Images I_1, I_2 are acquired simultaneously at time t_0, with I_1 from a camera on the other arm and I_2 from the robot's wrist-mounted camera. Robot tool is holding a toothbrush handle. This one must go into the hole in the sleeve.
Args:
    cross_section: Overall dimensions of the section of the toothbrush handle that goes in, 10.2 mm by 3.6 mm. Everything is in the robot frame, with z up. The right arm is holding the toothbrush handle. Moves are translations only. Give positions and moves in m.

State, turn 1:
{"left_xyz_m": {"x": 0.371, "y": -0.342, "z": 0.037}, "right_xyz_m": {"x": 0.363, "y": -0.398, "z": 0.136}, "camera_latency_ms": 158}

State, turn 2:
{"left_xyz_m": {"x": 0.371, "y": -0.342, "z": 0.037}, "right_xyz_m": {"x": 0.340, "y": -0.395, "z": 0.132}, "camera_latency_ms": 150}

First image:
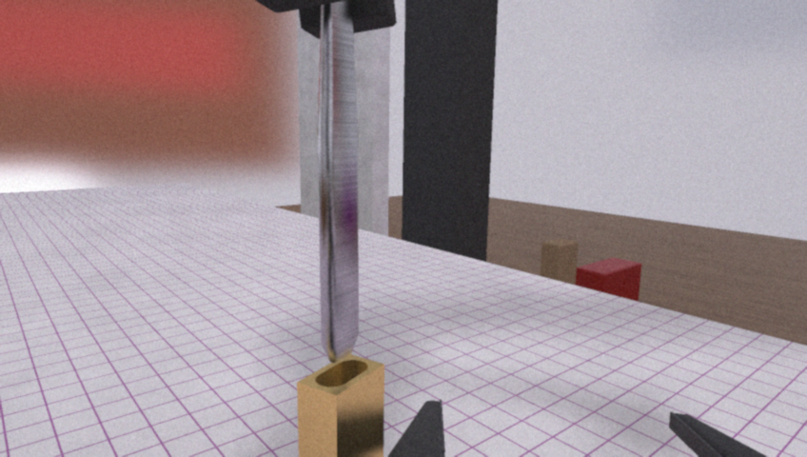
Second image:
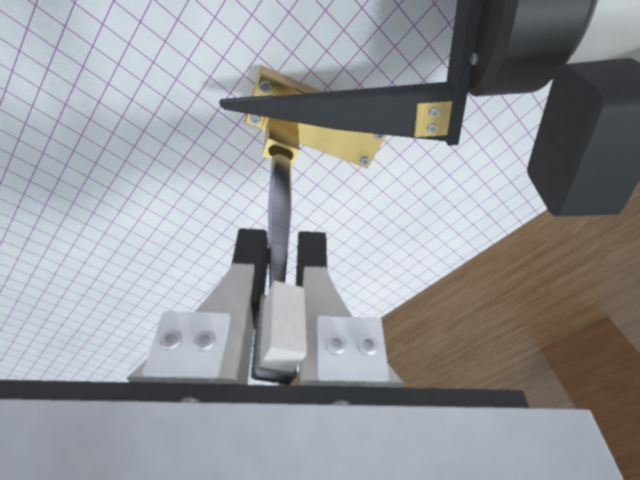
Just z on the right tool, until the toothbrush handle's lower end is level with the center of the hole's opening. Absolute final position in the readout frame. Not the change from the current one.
{"x": 0.340, "y": -0.395, "z": 0.128}
